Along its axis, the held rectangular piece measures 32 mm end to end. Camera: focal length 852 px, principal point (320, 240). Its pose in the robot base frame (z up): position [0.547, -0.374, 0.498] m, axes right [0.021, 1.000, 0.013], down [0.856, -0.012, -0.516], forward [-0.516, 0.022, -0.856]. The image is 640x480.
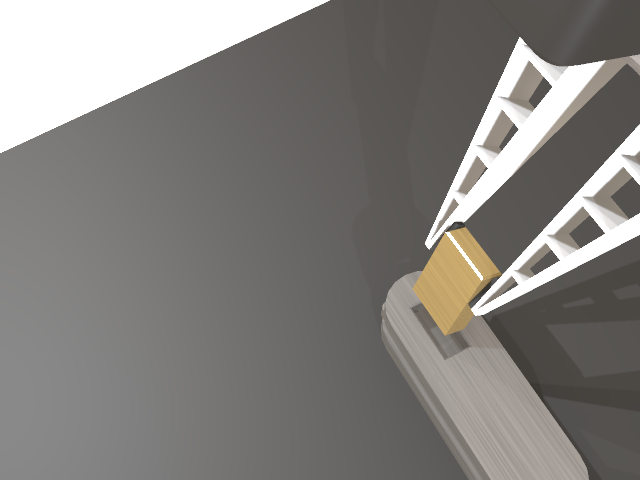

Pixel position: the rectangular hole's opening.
(440, 325)
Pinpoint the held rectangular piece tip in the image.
(437, 309)
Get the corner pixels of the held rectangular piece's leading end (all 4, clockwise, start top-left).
(414, 291), (430, 286), (460, 329), (444, 334)
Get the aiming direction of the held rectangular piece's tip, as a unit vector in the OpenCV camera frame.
[-0.27, 0.64, 0.72]
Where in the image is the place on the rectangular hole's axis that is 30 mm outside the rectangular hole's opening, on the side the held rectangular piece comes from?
(452, 285)
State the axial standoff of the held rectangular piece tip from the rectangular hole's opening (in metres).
0.0035
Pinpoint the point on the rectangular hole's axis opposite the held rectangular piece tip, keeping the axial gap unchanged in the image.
(441, 321)
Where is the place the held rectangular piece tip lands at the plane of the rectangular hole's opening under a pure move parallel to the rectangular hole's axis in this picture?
(435, 314)
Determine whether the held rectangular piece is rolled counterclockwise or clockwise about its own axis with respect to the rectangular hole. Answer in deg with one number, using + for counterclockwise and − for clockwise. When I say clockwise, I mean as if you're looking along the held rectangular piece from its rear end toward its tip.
0
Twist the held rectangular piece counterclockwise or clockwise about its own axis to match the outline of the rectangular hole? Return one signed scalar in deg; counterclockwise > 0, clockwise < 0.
0
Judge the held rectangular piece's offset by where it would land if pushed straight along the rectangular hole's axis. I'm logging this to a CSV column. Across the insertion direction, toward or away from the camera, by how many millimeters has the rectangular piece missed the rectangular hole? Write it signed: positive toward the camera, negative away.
-3.8
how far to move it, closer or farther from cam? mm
closer, 3.8 mm
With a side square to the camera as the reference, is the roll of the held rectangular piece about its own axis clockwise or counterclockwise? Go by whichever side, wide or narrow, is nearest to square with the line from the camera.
clockwise
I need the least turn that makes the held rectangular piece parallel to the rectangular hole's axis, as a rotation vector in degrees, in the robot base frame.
[15, 10, 0]
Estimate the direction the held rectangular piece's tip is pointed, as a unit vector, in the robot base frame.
[0.17, -0.26, -0.95]
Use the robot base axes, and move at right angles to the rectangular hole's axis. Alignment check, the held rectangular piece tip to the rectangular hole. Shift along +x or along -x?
+x
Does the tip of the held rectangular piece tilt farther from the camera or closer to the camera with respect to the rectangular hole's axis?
closer
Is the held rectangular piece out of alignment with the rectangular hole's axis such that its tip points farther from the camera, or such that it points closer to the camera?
closer
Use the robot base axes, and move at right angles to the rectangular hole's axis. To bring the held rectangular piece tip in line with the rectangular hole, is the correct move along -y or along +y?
+y
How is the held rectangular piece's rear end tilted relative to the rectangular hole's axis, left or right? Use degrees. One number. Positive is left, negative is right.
-11
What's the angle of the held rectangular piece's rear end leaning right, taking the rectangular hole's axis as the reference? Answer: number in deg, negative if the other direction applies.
11
